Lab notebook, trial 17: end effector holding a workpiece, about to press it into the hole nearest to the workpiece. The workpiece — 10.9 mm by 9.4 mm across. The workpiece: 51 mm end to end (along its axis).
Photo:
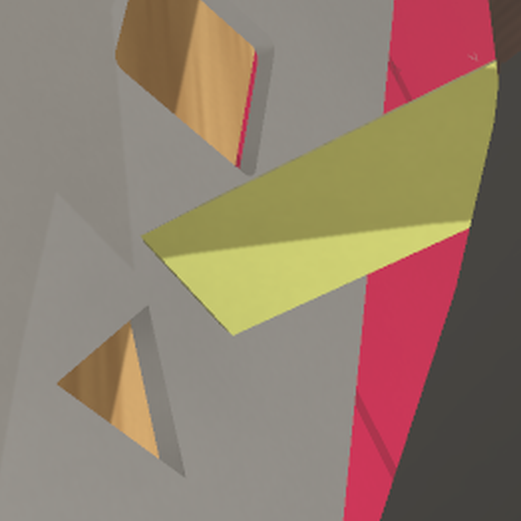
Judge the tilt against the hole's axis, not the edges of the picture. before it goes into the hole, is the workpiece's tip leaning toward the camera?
yes

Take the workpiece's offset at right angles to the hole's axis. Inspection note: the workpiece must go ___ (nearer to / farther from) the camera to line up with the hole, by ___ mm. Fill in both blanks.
Nearer to, 2.3 mm

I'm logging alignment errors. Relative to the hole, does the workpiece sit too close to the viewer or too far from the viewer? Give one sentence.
It sits too far from the viewer.

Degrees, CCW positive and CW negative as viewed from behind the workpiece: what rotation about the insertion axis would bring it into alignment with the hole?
6.5°

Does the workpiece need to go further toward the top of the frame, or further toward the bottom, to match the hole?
Further toward the bottom

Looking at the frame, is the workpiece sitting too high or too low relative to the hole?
Too high

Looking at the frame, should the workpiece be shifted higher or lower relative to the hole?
Lower
